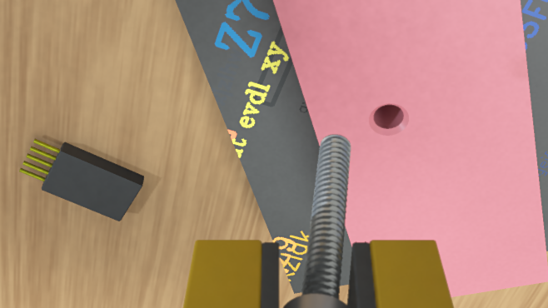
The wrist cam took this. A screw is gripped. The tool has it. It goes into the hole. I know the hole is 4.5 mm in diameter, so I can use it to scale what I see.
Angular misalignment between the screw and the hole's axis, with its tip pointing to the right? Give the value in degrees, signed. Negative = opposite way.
5
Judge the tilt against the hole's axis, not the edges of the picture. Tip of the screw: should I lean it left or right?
Left.
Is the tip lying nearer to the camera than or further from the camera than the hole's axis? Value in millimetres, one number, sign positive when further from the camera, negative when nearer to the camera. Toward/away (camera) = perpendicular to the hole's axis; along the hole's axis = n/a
-12
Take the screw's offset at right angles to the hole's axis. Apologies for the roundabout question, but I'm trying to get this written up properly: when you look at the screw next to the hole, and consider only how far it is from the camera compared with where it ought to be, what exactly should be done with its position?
Move it farther from the camera
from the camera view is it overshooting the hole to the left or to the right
to the left
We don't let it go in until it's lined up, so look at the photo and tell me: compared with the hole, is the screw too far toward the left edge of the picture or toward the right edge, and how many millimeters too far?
Toward the left edge, 7 mm
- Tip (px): (335, 145)
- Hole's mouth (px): (388, 119)
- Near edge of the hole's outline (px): (388, 107)
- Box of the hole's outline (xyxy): [373, 107, 404, 131]
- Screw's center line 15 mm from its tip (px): (327, 228)
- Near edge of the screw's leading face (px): (334, 133)
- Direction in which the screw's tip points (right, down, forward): [0.11, -0.69, 0.72]
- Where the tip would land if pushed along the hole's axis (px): (332, 55)
